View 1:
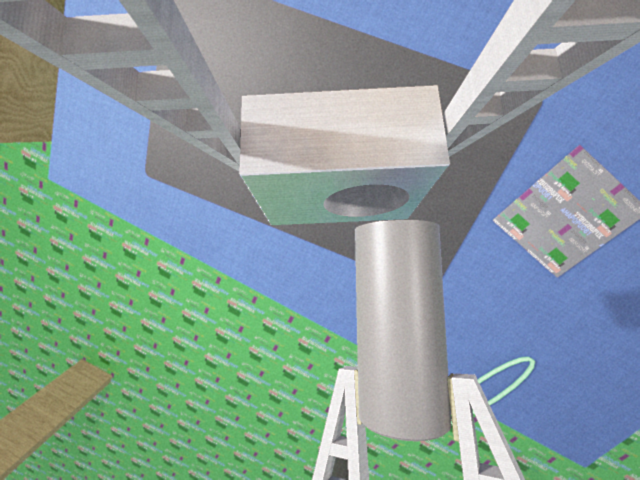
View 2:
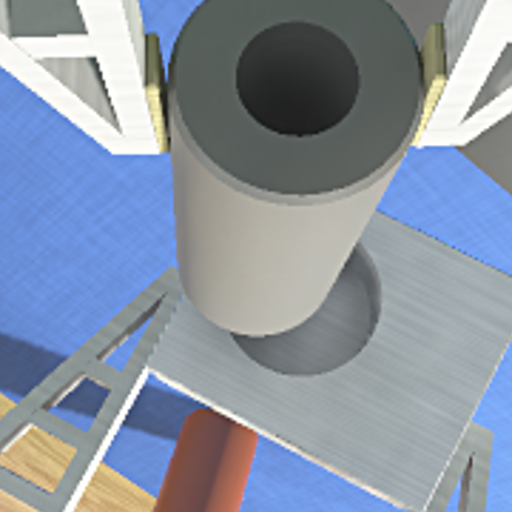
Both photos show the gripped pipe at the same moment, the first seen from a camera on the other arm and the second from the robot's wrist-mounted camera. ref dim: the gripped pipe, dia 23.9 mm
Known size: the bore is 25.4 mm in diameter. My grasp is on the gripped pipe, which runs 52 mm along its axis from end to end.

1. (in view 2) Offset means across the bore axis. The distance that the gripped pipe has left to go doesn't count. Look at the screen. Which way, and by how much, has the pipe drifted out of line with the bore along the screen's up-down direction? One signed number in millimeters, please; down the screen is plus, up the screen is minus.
-4.3 mm

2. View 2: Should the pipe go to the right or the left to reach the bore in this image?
The right

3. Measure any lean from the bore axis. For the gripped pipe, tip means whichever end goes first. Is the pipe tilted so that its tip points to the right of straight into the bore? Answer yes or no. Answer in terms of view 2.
no

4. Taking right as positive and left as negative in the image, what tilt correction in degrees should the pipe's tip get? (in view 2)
5°

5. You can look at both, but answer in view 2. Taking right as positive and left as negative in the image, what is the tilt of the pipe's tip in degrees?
-5°

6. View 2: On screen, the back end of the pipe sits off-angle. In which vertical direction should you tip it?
Down

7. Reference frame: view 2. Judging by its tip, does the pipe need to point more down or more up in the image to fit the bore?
up
